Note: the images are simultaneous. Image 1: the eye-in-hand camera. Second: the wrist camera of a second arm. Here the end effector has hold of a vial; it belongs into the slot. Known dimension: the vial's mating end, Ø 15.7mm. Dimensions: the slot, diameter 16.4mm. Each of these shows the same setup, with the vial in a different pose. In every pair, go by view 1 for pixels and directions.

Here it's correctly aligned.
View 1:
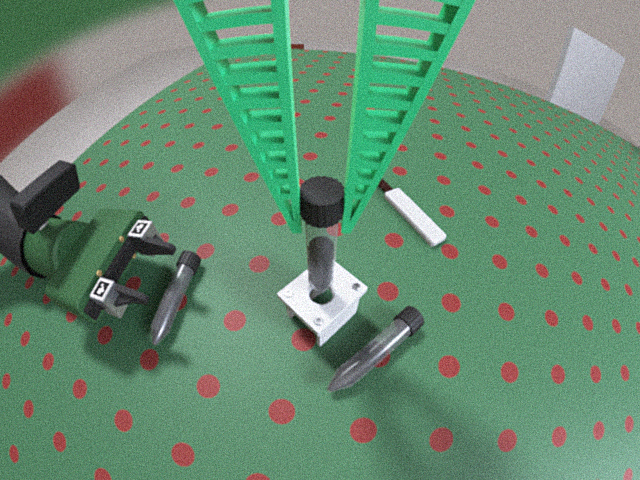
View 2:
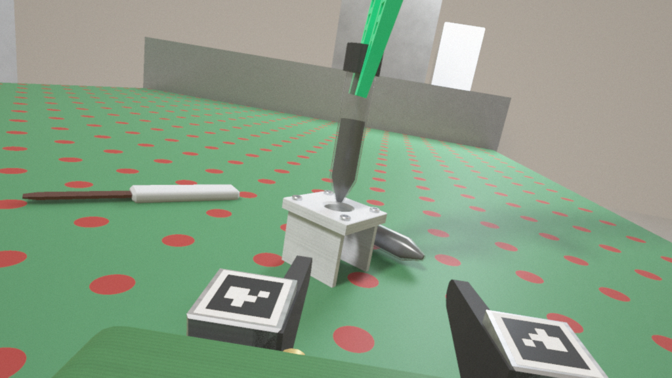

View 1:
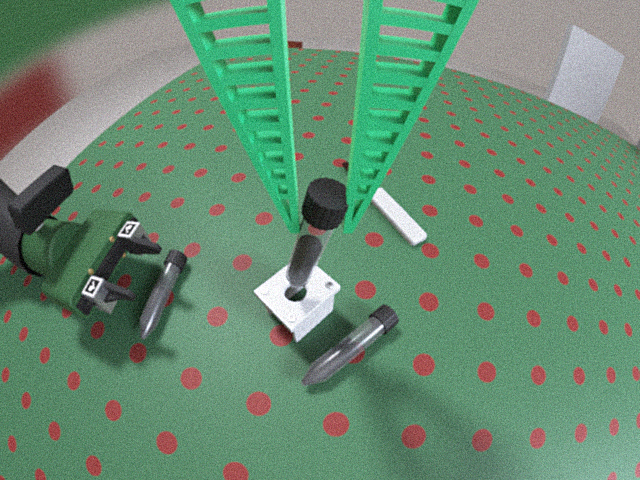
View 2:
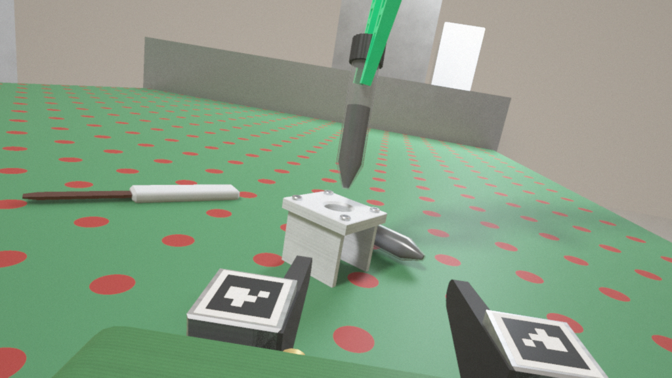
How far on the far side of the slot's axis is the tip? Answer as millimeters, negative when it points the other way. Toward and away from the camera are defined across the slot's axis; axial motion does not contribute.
-2.5
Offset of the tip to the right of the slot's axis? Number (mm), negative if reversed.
-0.3
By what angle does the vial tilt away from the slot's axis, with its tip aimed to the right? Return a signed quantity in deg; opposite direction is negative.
-14
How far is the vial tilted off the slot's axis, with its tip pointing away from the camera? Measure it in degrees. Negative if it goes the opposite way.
4
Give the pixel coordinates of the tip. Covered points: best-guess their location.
[293, 285]

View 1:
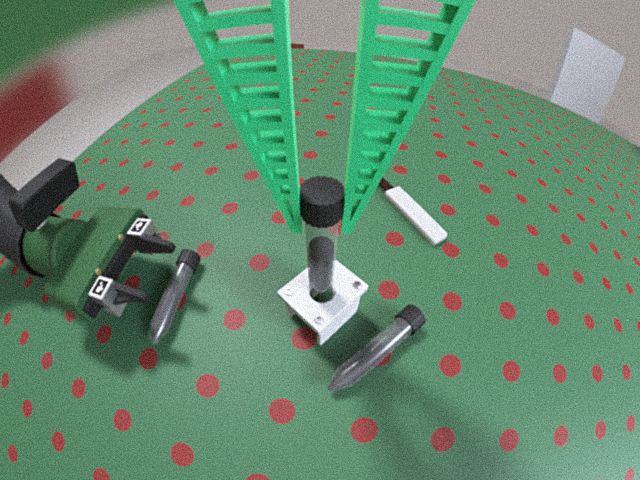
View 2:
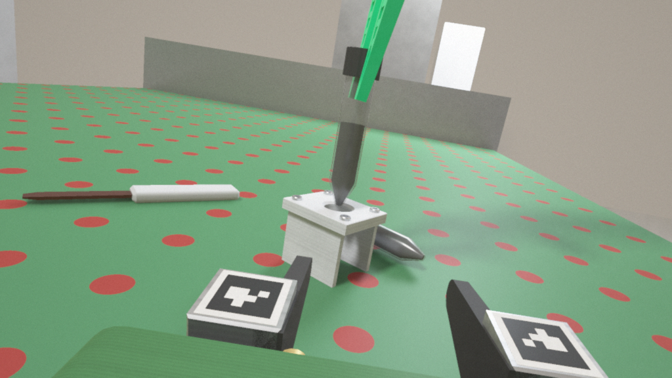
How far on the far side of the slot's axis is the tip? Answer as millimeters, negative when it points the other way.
-0.1
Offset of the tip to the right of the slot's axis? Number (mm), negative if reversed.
-0.2
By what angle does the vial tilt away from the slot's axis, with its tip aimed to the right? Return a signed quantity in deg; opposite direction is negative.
0
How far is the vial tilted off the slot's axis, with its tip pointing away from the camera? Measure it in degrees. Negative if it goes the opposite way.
0
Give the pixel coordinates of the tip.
[321, 290]

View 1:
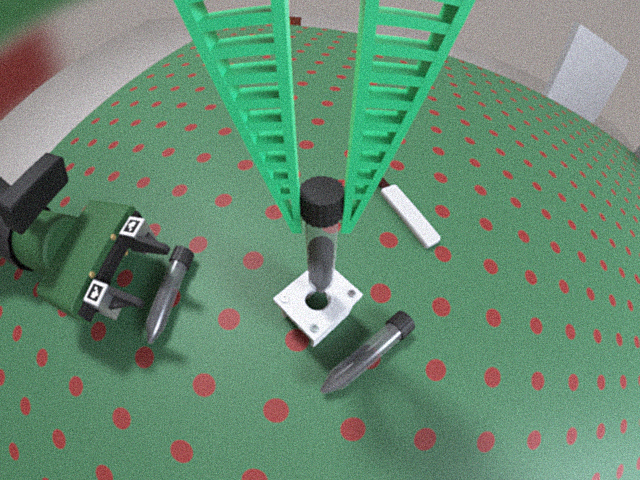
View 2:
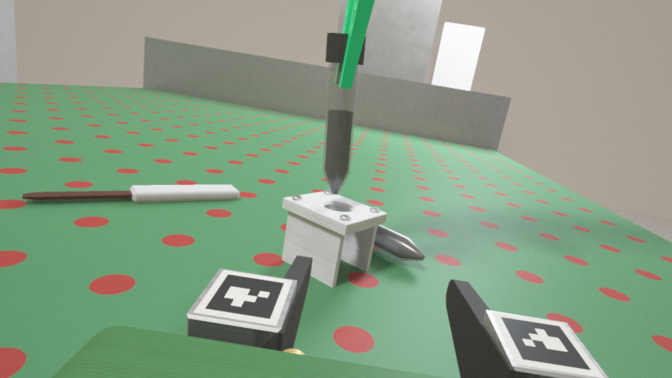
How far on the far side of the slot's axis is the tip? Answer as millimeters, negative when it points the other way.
3.3
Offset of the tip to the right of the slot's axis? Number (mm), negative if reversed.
1.9
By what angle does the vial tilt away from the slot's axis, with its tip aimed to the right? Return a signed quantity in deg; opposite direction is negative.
4
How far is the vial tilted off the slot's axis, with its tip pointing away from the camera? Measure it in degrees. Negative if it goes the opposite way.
-5
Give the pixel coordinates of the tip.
[320, 290]
